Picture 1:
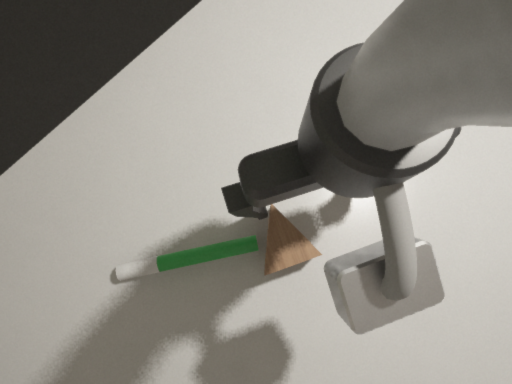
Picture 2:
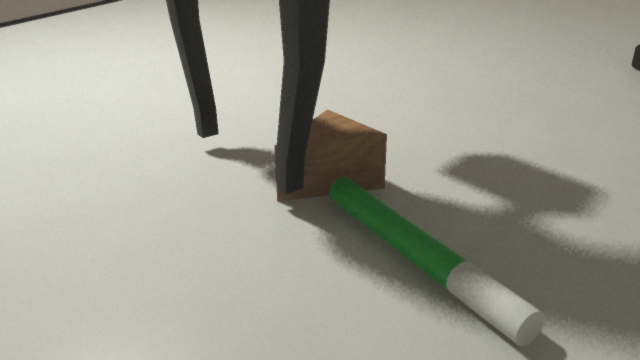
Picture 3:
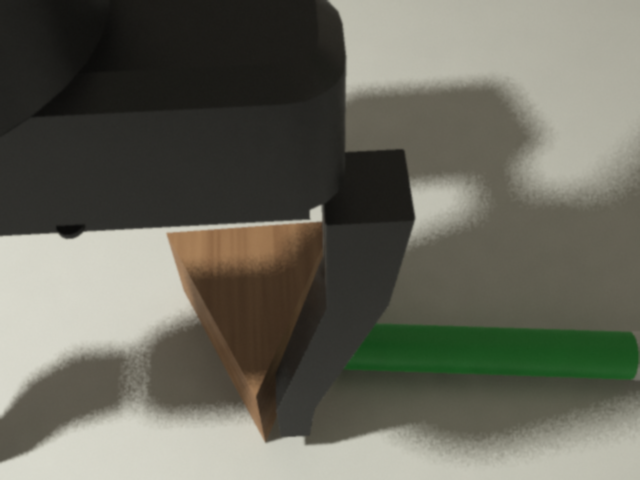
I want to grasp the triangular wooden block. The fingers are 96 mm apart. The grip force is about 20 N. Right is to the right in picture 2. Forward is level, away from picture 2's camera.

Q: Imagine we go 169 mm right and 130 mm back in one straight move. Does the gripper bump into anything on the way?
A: Yes.
